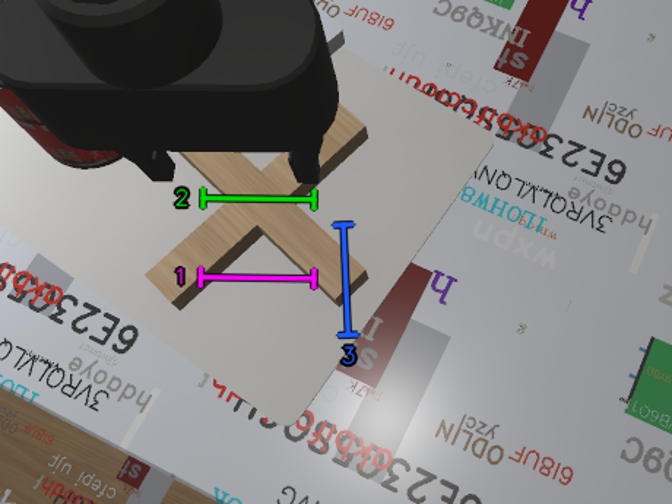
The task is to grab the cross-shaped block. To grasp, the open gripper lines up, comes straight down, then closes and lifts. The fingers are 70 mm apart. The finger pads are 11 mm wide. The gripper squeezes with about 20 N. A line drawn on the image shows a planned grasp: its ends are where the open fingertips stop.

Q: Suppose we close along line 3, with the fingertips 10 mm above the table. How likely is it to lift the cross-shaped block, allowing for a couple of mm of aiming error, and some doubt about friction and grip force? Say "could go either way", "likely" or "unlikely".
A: unlikely
